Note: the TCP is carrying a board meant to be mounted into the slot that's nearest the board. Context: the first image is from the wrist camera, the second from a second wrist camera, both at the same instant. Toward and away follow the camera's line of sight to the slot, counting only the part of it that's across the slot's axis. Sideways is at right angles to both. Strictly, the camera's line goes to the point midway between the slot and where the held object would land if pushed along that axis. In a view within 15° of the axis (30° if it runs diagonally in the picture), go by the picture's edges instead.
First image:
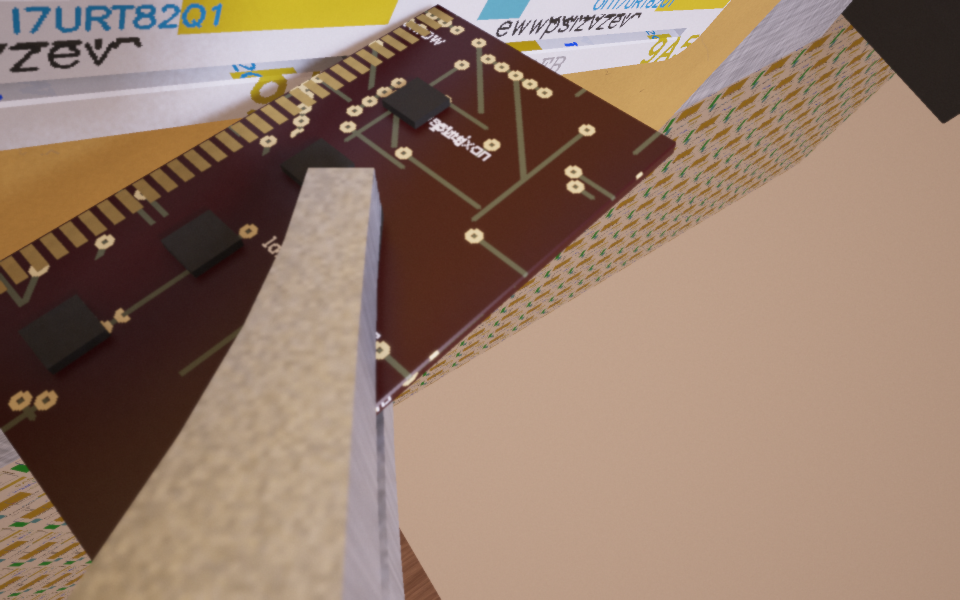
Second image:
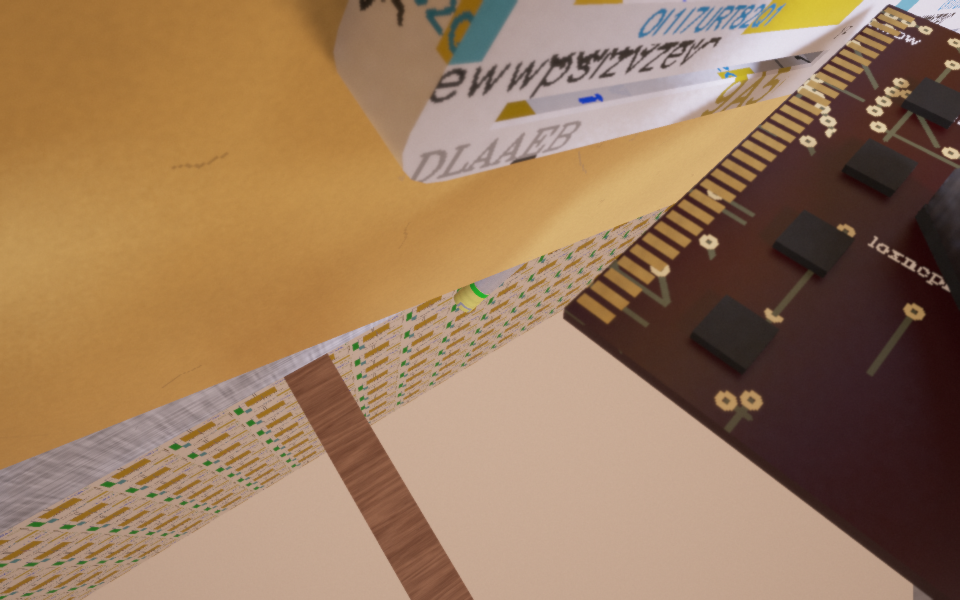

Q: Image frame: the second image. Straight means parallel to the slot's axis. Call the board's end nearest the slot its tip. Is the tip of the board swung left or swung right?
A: It's swung left.

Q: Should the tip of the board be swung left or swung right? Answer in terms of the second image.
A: It should be swung right.

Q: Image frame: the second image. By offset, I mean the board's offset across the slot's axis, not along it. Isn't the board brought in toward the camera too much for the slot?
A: No

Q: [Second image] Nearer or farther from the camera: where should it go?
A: nearer

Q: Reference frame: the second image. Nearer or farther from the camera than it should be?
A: farther

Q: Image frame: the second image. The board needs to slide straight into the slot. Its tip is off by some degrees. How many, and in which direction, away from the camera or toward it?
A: 2.7 degrees, away from the camera.

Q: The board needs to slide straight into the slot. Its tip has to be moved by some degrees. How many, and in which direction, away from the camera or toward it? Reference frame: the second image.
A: 2.7 degrees, toward the camera.
